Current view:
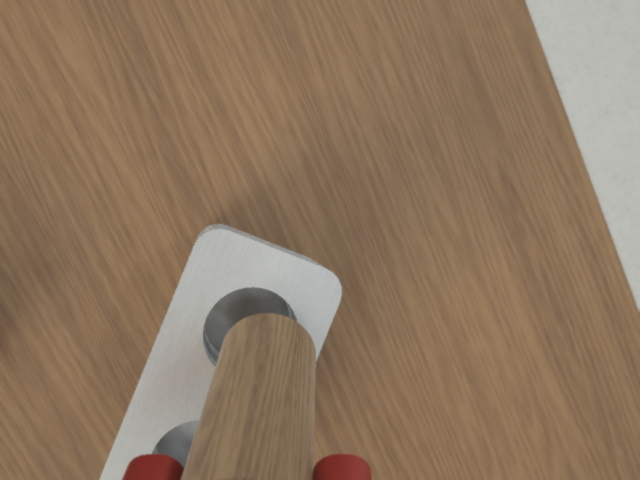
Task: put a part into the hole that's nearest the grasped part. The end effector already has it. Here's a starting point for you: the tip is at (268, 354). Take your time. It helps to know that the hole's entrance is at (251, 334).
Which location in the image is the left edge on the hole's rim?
(202, 336)
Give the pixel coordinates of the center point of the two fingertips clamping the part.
(249, 470)
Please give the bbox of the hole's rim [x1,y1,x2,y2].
[202, 287, 298, 381]
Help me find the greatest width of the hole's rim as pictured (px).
97 px
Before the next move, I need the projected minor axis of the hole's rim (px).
92 px
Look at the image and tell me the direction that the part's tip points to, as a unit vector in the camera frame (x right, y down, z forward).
[0.00, -0.38, 0.93]
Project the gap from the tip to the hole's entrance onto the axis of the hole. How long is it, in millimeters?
Hard to tell when looking along the axis: roughly 0 to 17 mm. A look from the side would help.
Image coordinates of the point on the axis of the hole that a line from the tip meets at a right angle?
(253, 340)
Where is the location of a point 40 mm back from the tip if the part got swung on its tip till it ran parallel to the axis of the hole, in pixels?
(284, 397)
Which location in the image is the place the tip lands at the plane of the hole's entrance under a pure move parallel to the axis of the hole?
(266, 348)
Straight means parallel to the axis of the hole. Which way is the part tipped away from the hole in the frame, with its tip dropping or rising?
rising
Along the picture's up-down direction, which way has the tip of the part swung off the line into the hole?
Upward
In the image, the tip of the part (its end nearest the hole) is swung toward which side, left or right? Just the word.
right
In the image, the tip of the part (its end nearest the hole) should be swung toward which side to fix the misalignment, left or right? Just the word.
left
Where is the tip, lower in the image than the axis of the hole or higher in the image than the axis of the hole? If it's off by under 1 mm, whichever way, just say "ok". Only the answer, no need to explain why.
lower
